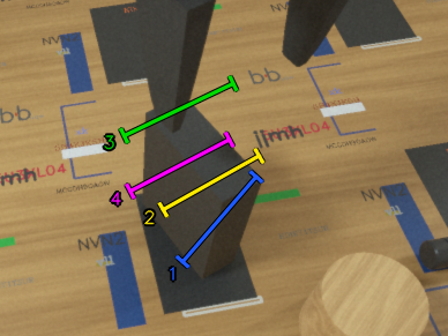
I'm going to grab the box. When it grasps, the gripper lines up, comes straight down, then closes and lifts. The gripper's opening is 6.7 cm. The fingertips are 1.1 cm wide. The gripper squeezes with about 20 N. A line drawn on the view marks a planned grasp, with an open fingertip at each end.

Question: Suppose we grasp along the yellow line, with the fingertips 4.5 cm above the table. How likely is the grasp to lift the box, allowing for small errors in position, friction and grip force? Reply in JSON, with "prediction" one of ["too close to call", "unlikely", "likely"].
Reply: {"prediction": "likely"}
